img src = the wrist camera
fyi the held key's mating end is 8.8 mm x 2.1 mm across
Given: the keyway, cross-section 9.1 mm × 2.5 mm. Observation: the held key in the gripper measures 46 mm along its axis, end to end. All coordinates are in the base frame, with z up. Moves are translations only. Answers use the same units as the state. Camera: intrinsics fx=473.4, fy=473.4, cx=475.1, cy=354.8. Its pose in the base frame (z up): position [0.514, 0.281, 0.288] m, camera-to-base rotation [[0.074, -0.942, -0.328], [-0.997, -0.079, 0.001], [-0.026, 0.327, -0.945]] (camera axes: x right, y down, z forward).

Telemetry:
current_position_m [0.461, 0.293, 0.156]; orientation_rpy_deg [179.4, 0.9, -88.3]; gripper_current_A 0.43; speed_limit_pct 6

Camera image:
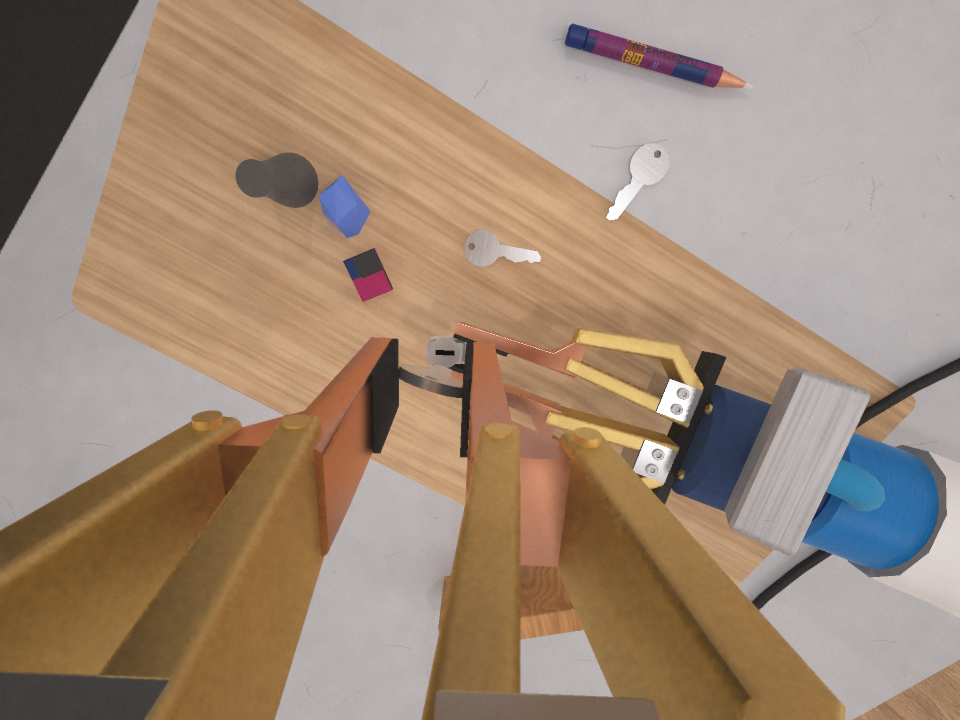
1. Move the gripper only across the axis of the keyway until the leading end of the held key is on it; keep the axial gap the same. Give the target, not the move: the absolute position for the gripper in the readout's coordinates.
[0.463, 0.295, 0.156]
